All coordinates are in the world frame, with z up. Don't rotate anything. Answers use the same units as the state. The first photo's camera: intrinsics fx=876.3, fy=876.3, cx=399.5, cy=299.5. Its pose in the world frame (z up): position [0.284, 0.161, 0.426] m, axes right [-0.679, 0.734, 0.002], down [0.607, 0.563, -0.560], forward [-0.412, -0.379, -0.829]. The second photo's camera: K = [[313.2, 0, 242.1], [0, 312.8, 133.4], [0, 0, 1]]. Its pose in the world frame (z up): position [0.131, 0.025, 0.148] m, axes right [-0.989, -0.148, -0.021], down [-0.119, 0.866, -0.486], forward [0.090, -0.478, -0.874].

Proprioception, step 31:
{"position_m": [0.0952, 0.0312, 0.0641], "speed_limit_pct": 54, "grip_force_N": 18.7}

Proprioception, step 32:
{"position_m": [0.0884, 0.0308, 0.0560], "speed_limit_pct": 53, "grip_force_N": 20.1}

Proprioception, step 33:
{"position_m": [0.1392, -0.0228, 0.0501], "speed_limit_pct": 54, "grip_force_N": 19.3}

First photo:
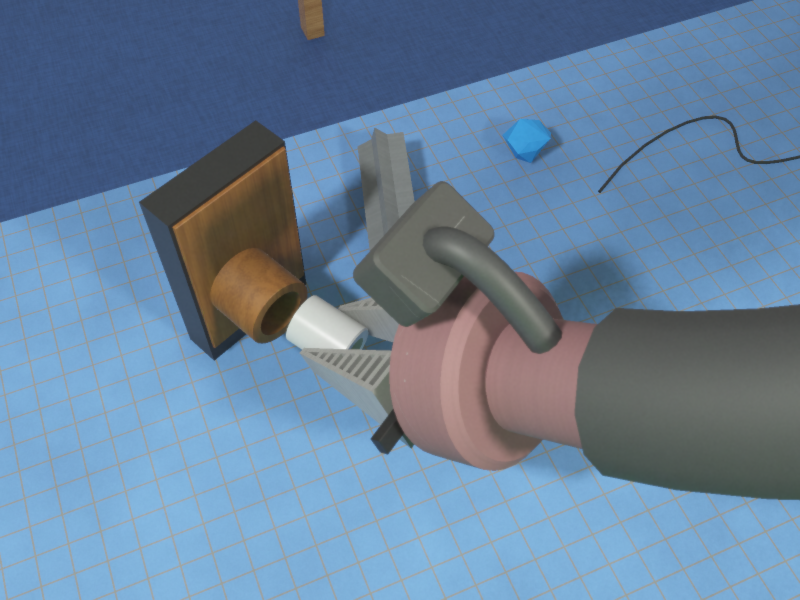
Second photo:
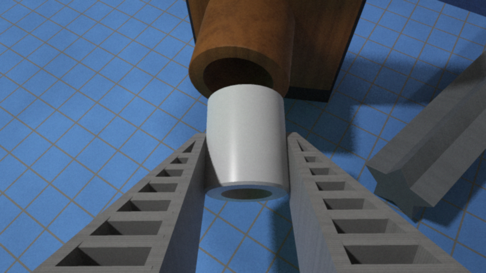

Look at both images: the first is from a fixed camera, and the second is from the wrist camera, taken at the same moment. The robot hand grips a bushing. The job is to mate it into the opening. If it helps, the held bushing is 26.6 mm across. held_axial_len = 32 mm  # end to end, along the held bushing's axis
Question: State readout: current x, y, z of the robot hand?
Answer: [0.1392, -0.0228, 0.0501]
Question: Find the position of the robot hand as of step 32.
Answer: [0.0884, 0.0308, 0.0560]
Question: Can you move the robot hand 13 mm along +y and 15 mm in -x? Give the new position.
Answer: [0.1242, -0.0098, 0.0501]
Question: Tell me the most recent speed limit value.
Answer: 54%
